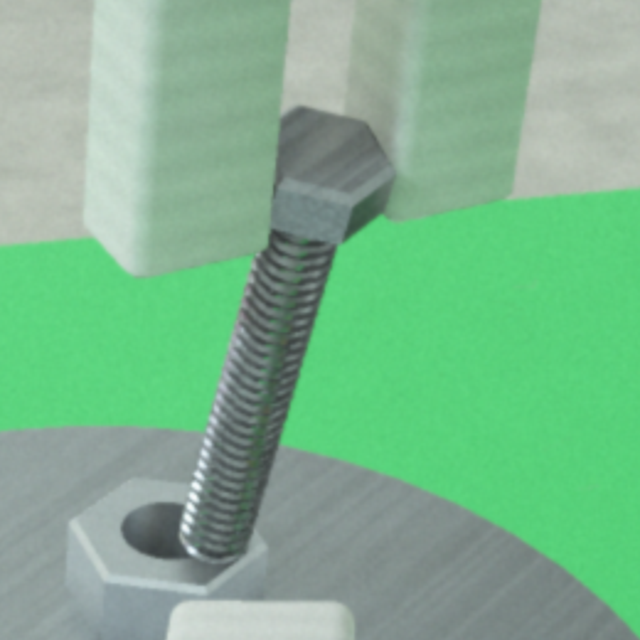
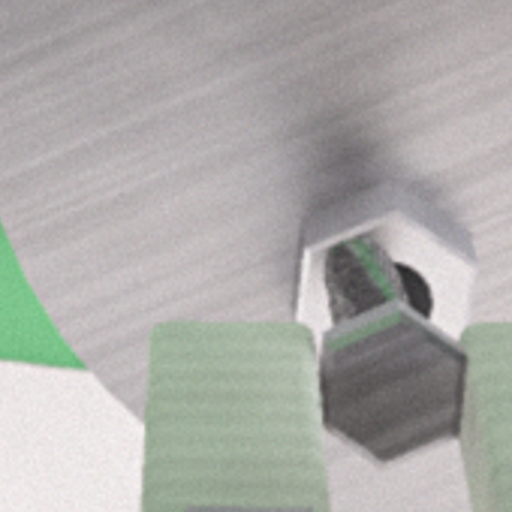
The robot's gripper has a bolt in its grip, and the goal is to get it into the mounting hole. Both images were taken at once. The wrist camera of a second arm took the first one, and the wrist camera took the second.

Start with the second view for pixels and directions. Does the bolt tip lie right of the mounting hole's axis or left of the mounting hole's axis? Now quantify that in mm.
1.5 mm left
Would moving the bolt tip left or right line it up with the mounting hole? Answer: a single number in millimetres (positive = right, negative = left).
1.5
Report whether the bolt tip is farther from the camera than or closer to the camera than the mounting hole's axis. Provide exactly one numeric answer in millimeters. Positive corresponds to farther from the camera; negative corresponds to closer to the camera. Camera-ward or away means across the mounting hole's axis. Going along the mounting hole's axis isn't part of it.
-3.0
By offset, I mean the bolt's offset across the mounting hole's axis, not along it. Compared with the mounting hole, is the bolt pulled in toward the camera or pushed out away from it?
Pulled in
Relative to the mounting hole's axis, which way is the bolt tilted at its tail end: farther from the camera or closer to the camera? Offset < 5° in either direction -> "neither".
closer
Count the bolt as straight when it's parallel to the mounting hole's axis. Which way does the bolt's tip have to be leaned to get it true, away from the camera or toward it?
Toward
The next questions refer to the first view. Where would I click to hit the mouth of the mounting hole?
(168, 530)
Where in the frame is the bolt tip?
(213, 538)
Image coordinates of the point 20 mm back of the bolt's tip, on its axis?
(272, 332)
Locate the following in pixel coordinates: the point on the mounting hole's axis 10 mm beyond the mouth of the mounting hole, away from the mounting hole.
(177, 410)
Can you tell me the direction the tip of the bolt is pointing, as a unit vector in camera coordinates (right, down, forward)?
[-0.22, 0.67, 0.71]
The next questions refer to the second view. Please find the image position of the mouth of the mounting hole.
(385, 304)
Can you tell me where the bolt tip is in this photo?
(358, 271)
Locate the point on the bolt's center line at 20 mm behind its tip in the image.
(375, 333)
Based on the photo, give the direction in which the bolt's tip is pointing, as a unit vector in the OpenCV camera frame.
[0.03, -0.14, 0.99]
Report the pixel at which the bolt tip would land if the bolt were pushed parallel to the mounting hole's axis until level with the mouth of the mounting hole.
(358, 267)
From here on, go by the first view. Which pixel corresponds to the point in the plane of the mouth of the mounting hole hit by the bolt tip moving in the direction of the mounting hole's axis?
(212, 545)
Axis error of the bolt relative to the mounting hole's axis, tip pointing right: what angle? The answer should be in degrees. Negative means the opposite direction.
-7.2
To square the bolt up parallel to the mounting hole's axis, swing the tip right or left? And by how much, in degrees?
7.2° right
